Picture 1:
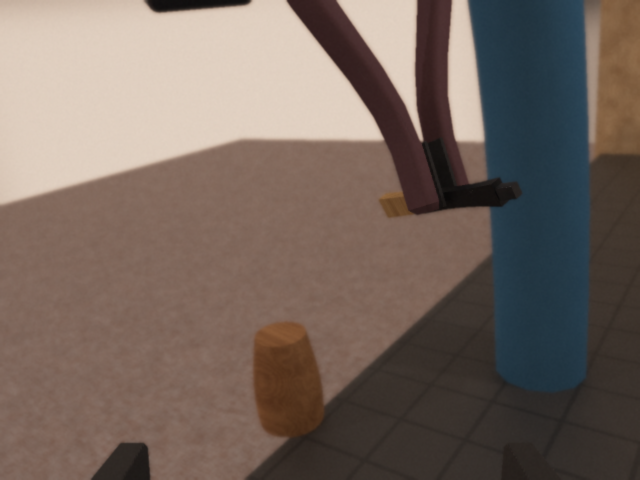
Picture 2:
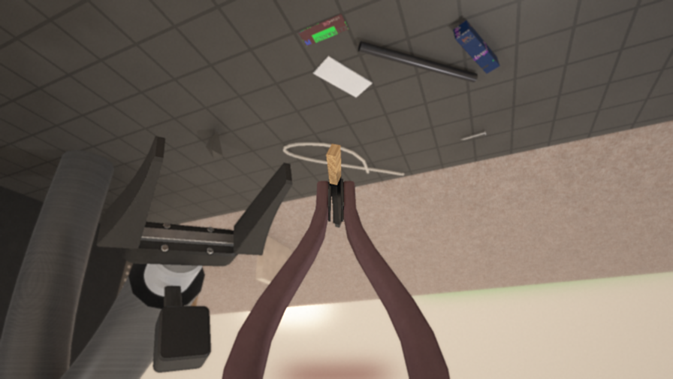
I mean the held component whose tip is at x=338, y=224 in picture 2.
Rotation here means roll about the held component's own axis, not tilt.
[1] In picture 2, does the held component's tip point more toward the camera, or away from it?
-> Away

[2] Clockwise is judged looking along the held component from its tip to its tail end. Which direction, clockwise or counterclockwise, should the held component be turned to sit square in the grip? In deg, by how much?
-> 18.1 degrees clockwise

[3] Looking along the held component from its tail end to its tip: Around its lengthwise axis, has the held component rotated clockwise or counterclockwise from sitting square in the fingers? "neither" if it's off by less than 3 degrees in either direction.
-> Clockwise
